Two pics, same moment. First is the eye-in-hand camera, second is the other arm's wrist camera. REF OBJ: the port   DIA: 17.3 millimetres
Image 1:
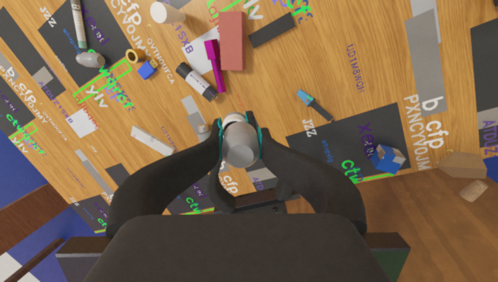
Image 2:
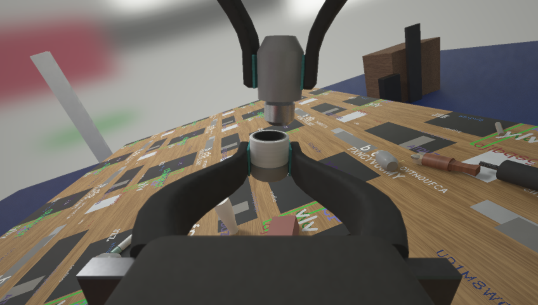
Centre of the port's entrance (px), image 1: [234, 132]
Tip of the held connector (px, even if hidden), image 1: [240, 130]
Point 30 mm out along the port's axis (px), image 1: [233, 147]
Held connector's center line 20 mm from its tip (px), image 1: [240, 140]
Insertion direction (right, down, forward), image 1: [-0.04, -0.37, 0.93]
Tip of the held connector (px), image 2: [279, 123]
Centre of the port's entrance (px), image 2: [269, 135]
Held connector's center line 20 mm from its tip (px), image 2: [279, 87]
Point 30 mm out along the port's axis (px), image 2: [269, 81]
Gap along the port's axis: 6.7 mm
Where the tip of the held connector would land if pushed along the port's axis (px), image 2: [279, 134]
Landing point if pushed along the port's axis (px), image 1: [240, 128]

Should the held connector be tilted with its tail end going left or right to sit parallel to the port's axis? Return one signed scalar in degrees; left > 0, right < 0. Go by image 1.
0

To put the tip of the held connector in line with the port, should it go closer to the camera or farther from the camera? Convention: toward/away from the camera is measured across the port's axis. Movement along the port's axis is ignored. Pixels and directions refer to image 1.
Farther

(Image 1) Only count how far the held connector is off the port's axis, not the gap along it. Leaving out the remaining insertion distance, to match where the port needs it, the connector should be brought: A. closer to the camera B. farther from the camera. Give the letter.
B
